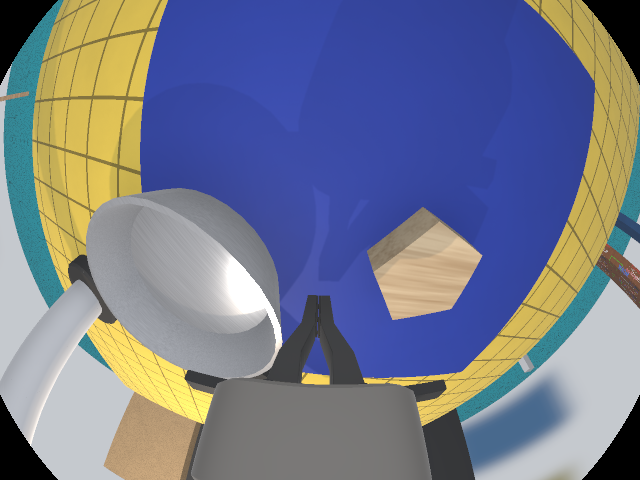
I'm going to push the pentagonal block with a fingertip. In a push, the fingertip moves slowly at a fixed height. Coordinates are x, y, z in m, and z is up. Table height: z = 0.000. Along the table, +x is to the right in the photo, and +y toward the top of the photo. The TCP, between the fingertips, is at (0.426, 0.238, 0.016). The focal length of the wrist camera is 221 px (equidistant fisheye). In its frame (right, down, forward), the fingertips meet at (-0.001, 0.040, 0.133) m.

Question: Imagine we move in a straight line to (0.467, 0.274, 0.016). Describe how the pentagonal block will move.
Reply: It slides, and turns clockwise by about 25° (seen from above).

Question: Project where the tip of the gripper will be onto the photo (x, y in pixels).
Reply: (393, 255)

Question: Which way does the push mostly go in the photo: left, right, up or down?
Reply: right
